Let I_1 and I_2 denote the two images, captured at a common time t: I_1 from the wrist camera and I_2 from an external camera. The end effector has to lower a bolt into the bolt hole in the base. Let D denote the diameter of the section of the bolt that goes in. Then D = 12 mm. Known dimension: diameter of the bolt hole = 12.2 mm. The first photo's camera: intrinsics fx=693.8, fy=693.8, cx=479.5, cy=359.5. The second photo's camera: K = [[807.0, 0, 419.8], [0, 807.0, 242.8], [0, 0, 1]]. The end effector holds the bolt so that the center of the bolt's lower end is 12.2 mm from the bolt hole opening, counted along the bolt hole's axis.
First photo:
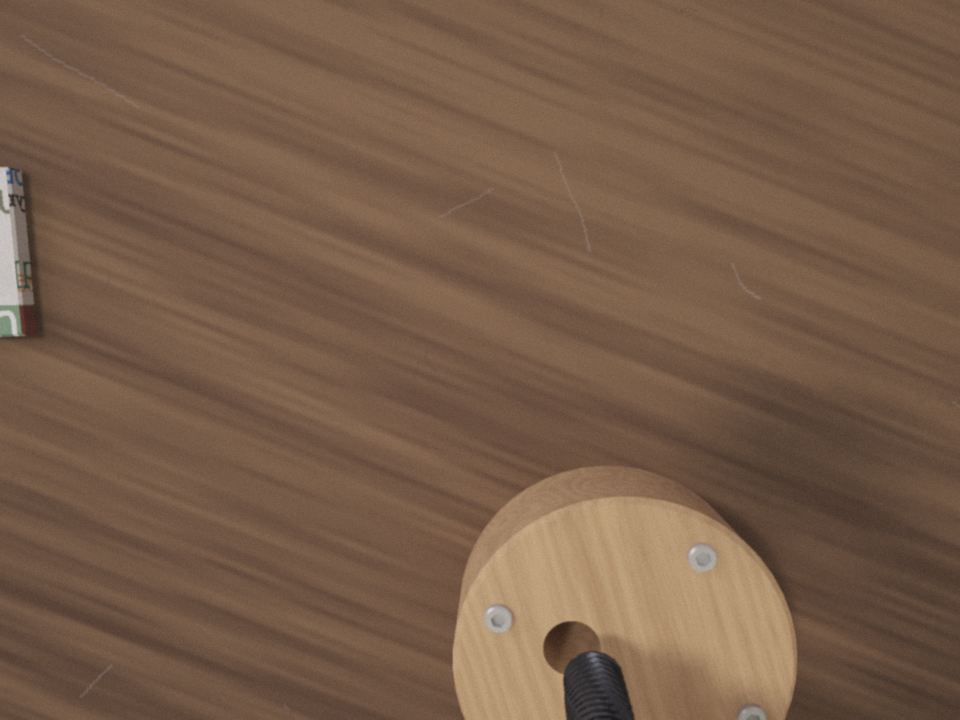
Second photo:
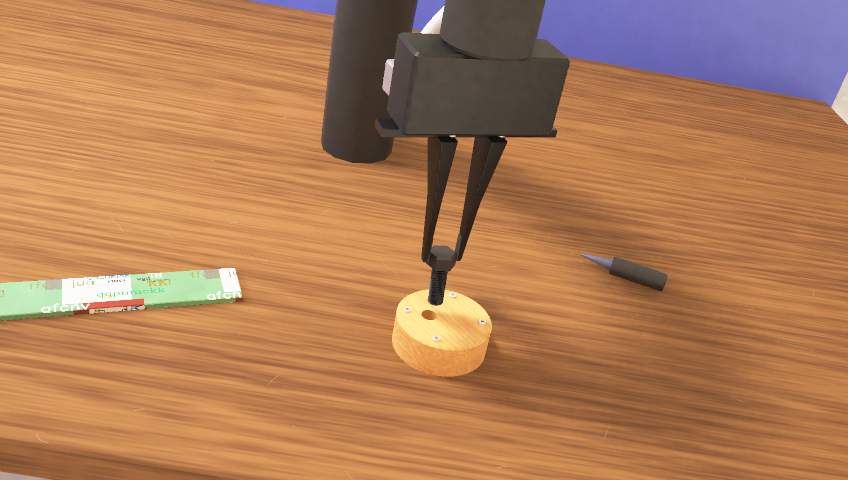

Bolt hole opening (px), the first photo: (571, 648)
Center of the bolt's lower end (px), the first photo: (592, 678)
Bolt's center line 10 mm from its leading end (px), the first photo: (598, 708)
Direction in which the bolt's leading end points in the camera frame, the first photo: [0.07, -0.07, 1.00]
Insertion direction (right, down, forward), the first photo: [0.03, -0.10, 0.99]
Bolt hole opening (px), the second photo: (429, 315)
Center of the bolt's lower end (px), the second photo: (435, 301)
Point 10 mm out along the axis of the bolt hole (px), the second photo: (431, 304)
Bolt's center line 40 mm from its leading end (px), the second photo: (441, 256)
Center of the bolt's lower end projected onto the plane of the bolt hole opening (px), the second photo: (432, 314)
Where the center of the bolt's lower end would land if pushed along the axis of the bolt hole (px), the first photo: (585, 646)
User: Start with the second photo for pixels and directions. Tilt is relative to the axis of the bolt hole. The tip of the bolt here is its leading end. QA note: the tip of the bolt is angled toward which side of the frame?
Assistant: Right
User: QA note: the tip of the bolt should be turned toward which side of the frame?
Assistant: Left
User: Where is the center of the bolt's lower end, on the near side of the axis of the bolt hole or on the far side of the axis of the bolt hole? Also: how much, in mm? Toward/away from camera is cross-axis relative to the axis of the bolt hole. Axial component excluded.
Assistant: Far side, 2 mm
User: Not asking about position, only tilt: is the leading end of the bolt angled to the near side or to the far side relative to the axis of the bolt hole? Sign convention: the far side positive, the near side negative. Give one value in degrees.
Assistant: -1
